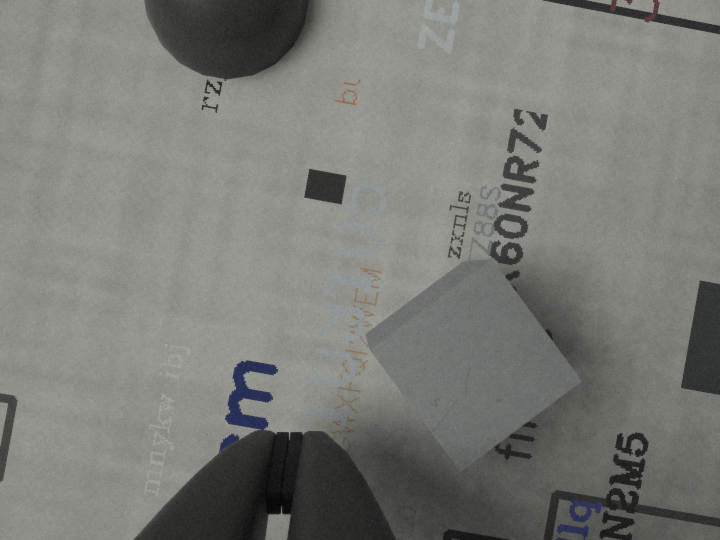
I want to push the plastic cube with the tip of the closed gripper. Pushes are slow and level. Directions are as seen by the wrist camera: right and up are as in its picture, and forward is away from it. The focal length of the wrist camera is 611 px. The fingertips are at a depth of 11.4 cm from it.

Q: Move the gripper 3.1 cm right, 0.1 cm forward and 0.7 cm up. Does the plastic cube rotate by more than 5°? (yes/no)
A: yes
